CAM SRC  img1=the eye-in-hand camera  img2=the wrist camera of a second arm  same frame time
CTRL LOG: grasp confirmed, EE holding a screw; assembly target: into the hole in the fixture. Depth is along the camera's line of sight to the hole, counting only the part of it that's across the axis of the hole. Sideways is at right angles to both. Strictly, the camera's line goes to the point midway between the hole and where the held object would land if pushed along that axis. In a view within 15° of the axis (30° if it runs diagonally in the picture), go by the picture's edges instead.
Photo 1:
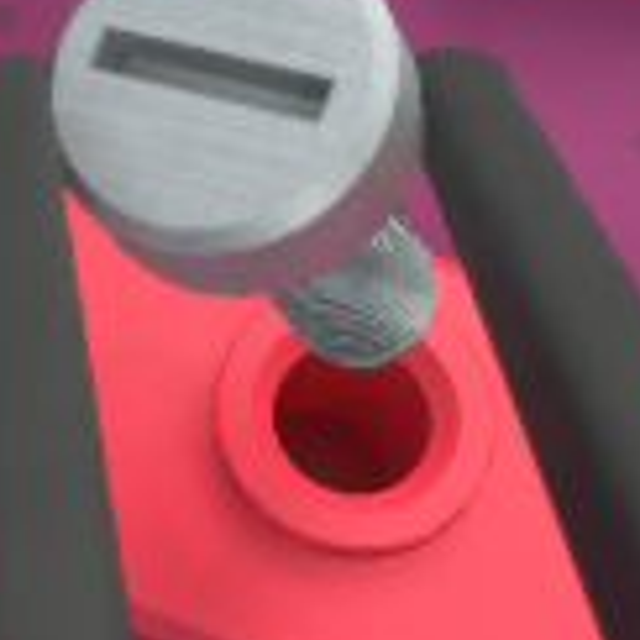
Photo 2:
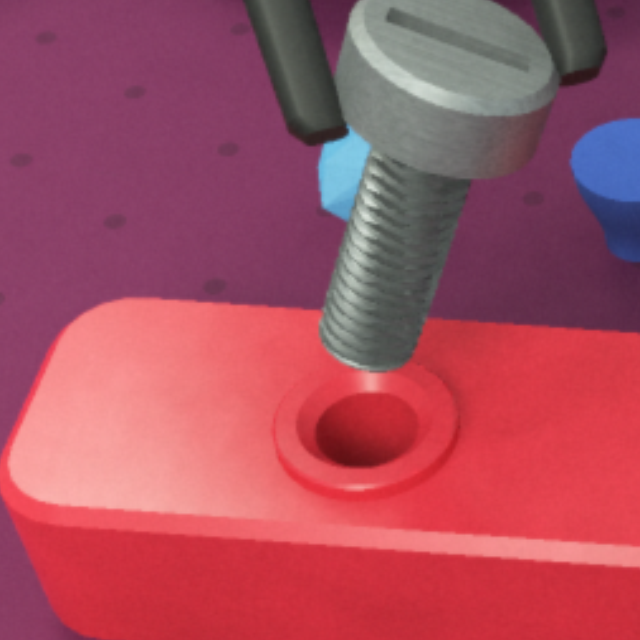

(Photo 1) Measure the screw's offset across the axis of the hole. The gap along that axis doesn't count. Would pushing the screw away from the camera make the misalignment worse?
Yes
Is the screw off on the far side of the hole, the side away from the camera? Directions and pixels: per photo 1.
Yes
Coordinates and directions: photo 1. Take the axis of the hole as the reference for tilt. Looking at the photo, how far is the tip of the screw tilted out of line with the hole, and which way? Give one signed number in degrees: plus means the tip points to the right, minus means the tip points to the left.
18.4°
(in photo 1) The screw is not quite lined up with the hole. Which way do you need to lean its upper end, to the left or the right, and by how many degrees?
To the right, 18.4°
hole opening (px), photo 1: (355, 411)
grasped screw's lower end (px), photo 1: (362, 295)
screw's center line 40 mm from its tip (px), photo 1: (226, 98)
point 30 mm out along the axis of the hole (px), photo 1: (419, 297)
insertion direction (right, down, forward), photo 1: [0.04, 0.41, 0.91]
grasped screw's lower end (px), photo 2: (366, 341)
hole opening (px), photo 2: (365, 418)
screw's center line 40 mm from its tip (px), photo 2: (450, 70)
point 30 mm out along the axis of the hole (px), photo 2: (328, 245)
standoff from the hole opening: 17.6 mm
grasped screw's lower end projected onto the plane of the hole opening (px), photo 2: (385, 438)
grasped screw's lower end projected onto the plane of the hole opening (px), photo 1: (330, 362)
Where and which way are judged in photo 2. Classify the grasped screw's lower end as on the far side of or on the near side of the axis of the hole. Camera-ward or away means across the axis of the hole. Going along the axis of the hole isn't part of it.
near side
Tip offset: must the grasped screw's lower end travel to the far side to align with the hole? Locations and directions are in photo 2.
yes
